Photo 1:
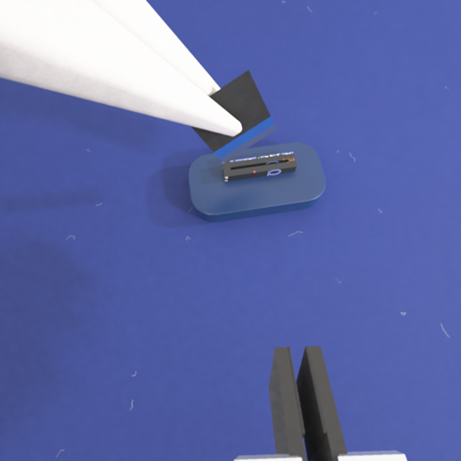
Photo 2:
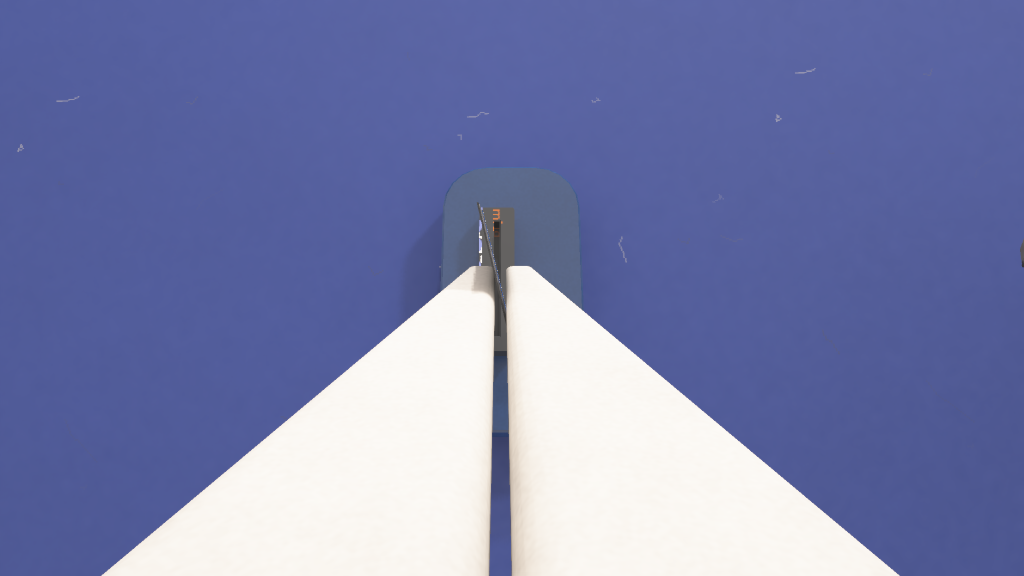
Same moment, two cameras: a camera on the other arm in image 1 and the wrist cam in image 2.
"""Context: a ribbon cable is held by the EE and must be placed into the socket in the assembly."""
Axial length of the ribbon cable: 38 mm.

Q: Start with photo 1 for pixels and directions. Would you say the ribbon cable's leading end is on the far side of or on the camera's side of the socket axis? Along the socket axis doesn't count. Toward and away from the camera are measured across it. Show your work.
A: Photo 1: lower end at (249, 146), socket at (259, 164)
Photo 2: lower end at (497, 276), socket at (496, 276)
Let g be the gap along the axis, d the offset away from photo 1's camera, and s the offset to the right in photo 1
s ≈ -5.6 mm
In photo 1 it looks 7.4 mm out along the axis: 0.54 g + 0.84 d + 0.03 s = 7.4
In photo 2 it looks 0.2 mm across the axis (right is positive): -0.96 d + 0.28 s = 0.2
Solving: g = 16.9 mm, d = -1.8 mm
So: Camera's side

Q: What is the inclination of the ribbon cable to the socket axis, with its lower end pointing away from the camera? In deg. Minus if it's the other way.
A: +7

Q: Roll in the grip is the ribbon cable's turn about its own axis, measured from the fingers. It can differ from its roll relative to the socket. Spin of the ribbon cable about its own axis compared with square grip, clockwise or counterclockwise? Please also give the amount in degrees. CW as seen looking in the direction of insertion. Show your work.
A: Across its lower end, its midline runs from (224, 161) to (275, 129)
Square in the fingers, that would run from (222, 156) to (277, 135)
So it's rolled about 13° counterclockwise
So: 13° counterclockwise

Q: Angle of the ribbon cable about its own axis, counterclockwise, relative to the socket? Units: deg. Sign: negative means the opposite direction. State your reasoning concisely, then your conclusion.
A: Across its lower end, its midline runs from (224, 161) to (275, 129)
Matched to the socket, that would run from (222, 156) to (277, 135)
So it's rolled about 14° counterclockwise
So: +14
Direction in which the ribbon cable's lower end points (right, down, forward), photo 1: [0.38, 0.28, 0.88]
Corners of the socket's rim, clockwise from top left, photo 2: (494, 220), (499, 220), (499, 335), (493, 335)
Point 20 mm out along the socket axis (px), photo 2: (496, 245)
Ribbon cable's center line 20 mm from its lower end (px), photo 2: (497, 281)
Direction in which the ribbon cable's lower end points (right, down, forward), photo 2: [-0.01, -0.06, 1.00]
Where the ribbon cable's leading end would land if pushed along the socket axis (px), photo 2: (497, 300)
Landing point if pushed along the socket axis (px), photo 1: (247, 166)
